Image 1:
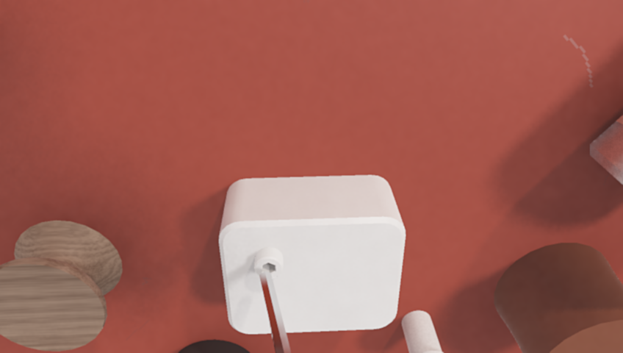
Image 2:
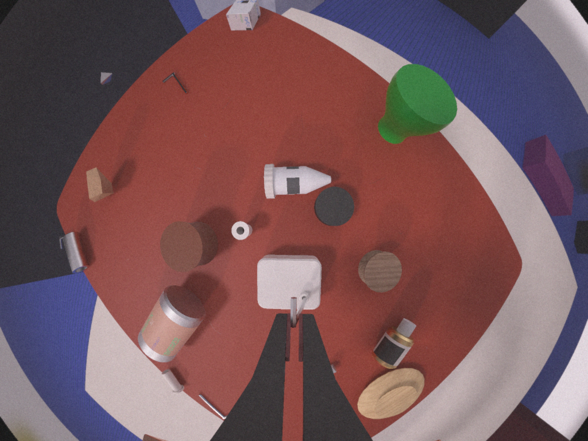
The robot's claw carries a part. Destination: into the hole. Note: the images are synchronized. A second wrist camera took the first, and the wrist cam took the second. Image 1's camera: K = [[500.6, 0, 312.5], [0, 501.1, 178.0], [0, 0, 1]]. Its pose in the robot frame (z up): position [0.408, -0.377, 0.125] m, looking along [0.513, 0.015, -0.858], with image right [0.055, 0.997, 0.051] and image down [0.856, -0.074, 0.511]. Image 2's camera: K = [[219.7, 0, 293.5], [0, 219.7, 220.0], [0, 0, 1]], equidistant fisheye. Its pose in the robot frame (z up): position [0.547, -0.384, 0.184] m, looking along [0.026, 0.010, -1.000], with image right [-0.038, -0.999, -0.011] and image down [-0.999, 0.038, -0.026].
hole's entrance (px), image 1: (268,268)
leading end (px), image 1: (265,276)
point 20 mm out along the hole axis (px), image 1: (266,329)
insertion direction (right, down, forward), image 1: [-0.05, -0.51, 0.86]
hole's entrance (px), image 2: (304,298)
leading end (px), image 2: (305,299)
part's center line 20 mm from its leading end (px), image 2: (300,308)
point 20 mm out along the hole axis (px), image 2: (305,307)
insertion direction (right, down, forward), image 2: [0.01, 0.03, 1.00]
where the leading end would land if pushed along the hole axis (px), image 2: (305,298)
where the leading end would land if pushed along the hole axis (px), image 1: (265,269)

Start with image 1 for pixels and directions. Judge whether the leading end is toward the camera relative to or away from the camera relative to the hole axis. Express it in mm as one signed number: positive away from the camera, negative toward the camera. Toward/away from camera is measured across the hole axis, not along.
0.1
